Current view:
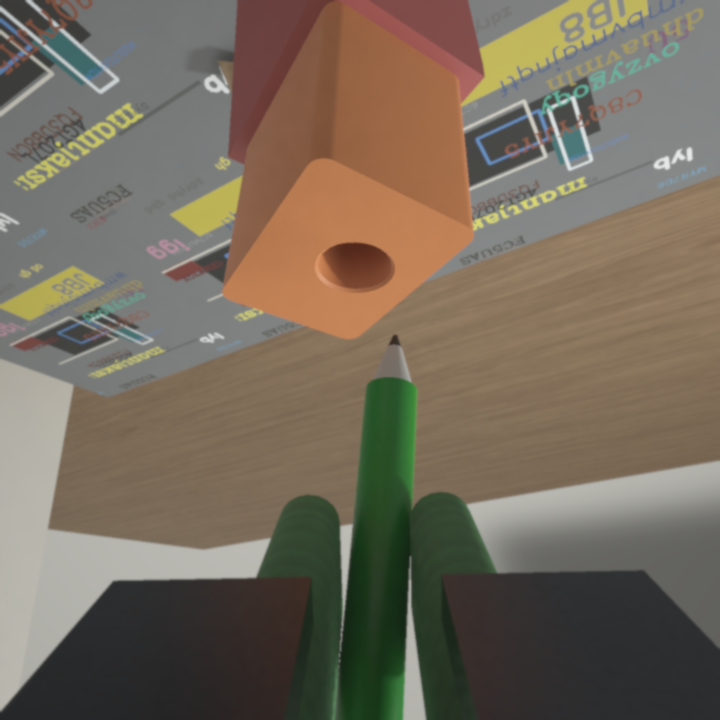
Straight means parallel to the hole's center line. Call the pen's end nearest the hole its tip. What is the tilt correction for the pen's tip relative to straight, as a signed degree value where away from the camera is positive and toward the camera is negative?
-2°

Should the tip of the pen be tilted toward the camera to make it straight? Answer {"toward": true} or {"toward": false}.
{"toward": true}

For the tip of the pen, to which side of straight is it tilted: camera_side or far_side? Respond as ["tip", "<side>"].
["tip", "far_side"]

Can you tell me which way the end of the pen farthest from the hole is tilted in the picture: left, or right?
Left

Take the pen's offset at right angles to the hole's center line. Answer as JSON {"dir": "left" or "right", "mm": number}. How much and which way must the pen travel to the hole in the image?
{"dir": "left", "mm": 7.9}

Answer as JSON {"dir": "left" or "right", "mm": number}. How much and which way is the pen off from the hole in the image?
{"dir": "right", "mm": 7.9}

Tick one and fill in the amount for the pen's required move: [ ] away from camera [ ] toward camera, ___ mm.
Toward camera, 1.5 mm

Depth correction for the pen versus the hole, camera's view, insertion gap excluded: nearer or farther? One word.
nearer

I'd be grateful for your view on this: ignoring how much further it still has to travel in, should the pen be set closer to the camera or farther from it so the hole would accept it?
closer
